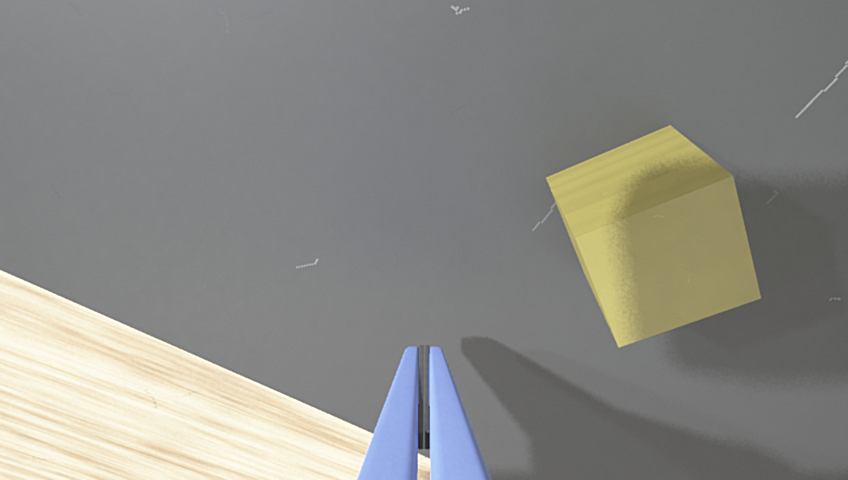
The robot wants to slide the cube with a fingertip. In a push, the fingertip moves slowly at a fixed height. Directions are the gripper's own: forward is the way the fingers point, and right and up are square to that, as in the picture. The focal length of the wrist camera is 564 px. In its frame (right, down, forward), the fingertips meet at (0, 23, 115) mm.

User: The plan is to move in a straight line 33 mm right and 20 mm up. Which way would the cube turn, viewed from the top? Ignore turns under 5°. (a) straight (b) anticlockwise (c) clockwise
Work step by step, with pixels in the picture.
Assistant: The push goes from (424, 353) to (603, 269).
In the picture, it goes mostly right.
The center of mass is at (645, 233). Projected to the push's height, it's at (655, 247).
The push's line passes through the center of mass.
Pushing right, through the center of mass, slides it with almost no turn.
Answer: a
